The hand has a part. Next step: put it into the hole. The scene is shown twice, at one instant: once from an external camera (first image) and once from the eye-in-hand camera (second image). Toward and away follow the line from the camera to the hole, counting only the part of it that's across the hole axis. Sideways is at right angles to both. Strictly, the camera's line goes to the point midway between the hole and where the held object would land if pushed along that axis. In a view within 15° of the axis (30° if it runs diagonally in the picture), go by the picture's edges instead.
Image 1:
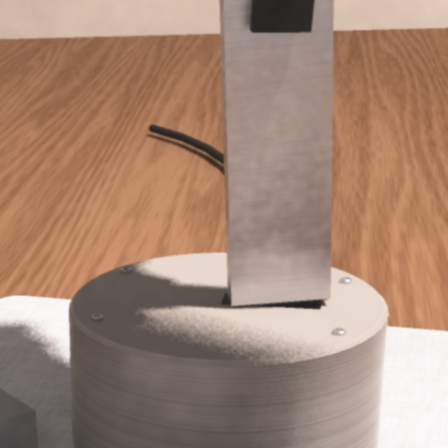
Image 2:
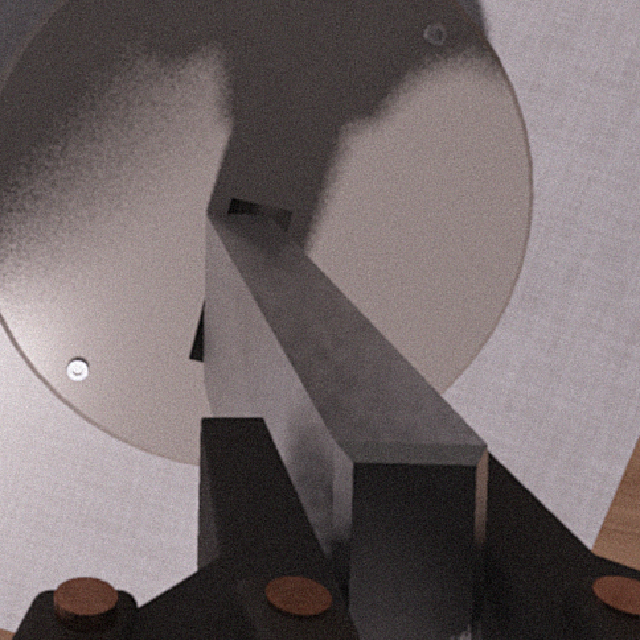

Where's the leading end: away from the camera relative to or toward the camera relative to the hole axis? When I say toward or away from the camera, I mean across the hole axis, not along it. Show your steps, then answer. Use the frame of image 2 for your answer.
Image 2: leading end at (235, 298), hole at (239, 286)
Image 1: leading end at (278, 298), hole at (271, 300)
Let g be the gap along the axis, d the offset away from image 2's camera, and s the offset to the right in image 2
s ≈ -1.9 mm
In image 2 it looks 1.5 mm out along the axis: 0.3 g + 0.95 d + 0.01 s = 1.5
In image 1 it looks 0.8 mm out along the axis: 0.94 g + 0.22 d + 0.27 s = 0.8
Solving: g = 1.1 mm, d = 1.3 mm
So: Away
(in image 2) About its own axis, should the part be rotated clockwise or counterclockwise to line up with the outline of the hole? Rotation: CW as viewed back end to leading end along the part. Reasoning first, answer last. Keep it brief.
Across its leading end, its midline runs from (210, 297) to (259, 298)
Matched to the hole, that would run from (211, 292) to (259, 304)
So it's rolled about 13° counterclockwise
So: Clockwise
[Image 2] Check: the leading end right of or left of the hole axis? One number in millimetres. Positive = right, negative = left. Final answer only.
-1.9
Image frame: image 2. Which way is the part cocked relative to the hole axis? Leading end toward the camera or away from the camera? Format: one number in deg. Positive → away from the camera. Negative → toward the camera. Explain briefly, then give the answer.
Leading end at (235, 298)
50 mm back along its center line: (273, 375)
If it were straight, that would be at (287, 392)
The difference has a component of 21.4 px toward the camera
At about 6.58 px/mm, that's 21.4 / 6.58 = 3.3 mm
Its back end leans asin(3.3 / 50) = 4° that way, so its leading end points away from the camera
So: 4
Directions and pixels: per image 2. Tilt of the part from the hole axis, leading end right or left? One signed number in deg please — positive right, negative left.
1
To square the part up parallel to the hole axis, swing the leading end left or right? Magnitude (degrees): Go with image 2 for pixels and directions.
Left, 1°
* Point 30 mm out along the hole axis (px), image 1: (274, 217)
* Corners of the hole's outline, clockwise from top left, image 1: (225, 292), (322, 297), (320, 309), (220, 304)
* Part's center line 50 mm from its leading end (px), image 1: (277, 158)
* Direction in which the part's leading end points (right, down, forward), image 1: [0.12, 0.90, 0.42]
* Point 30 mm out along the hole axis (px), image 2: (268, 334)
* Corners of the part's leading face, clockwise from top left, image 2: (211, 219), (261, 219), (258, 376), (209, 375)
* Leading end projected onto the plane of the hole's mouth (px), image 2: (234, 296)
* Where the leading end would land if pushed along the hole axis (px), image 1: (278, 301)
